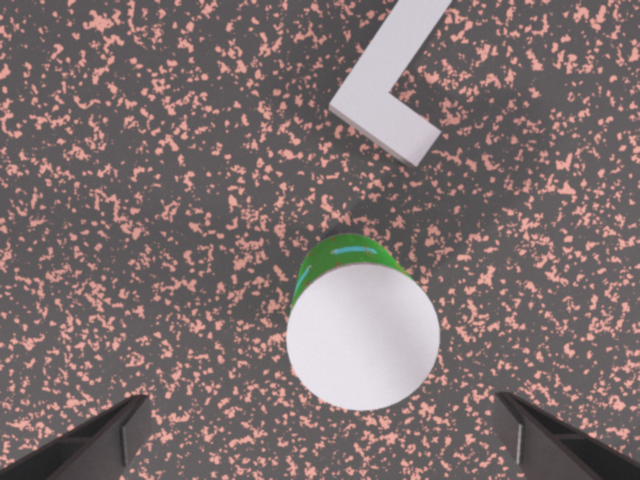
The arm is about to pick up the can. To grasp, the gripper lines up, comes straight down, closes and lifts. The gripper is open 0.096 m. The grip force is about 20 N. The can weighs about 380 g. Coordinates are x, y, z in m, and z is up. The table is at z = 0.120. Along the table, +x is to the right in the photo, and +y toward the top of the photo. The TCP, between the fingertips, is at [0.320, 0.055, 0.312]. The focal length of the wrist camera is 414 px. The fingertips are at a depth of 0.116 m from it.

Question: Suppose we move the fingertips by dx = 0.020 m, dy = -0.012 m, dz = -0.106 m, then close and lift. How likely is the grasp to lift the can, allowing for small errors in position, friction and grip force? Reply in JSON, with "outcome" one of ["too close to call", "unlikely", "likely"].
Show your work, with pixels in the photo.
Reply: Open fingertips: [270, 322] and [448, 320]
Their height above the table: 0.086 m
Way in: clear.
The fingers overlap it by 0.024 m from their tips.
Width at the pads: 0.073 m
Once gripped, the pads press on it head-on.
Weight: about 380 g
Center of mass: [353, 304], 0.001 m horizontally from the middle of where it's gripped
The pads can hold that.
Answer: {"outcome": "likely"}
